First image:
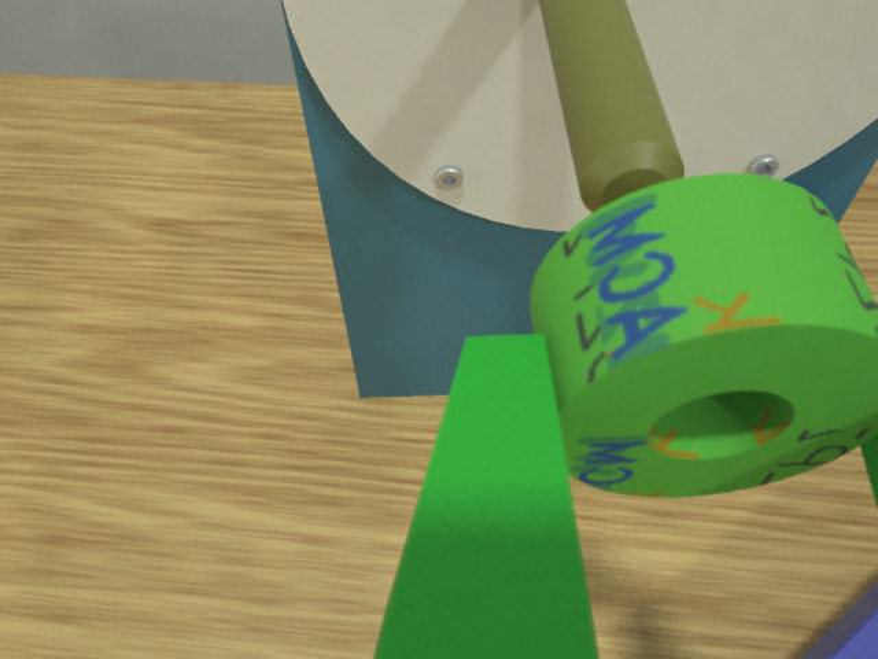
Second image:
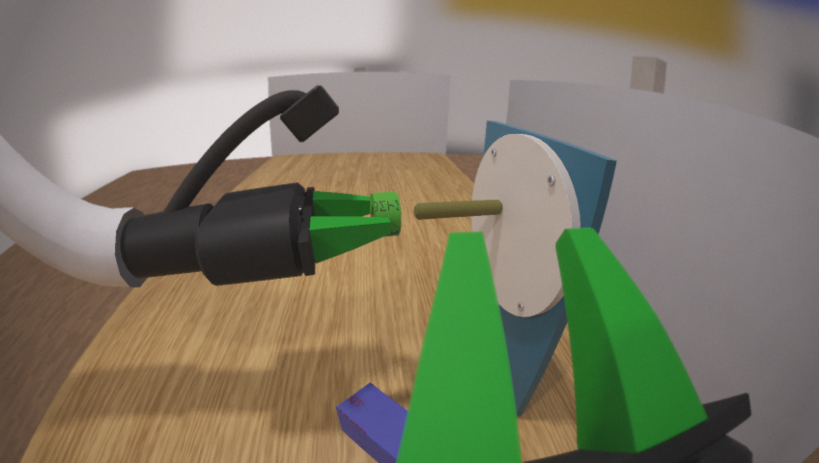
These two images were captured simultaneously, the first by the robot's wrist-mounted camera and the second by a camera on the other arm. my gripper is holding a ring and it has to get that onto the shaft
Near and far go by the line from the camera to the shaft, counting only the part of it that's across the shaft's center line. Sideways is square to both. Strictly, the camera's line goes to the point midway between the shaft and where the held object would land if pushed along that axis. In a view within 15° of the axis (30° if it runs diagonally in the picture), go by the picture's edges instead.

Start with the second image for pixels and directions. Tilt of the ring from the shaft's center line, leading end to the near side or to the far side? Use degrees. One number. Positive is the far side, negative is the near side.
0

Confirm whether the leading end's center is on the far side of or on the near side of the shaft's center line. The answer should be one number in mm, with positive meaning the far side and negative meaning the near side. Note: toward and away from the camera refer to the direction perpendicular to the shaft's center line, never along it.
-1.6

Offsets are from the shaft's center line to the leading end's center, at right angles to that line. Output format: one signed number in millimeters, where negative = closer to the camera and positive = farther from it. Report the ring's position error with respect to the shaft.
-1.6

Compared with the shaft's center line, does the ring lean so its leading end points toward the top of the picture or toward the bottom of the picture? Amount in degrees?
0°

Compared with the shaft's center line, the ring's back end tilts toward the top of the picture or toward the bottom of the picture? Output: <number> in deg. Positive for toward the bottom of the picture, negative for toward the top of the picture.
0

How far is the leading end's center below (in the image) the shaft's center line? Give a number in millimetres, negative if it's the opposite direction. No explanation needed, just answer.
0.6
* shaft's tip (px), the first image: (634, 195)
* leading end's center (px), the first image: (677, 285)
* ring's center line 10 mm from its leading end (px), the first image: (702, 368)
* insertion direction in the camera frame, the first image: [-0.02, -0.80, 0.60]
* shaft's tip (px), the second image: (415, 211)
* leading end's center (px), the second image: (396, 213)
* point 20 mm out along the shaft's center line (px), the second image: (386, 213)
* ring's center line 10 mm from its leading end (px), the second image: (381, 214)
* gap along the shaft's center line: 13.3 mm
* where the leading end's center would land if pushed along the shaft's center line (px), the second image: (415, 212)
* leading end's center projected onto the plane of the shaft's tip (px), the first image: (649, 194)
